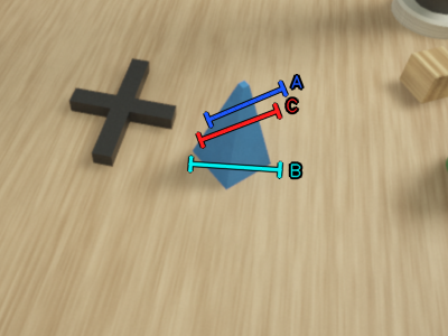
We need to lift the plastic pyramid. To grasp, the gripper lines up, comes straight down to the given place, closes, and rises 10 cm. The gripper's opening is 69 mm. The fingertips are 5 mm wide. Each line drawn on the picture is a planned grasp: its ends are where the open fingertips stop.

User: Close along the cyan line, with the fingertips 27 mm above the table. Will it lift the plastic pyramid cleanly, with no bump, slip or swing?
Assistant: No.
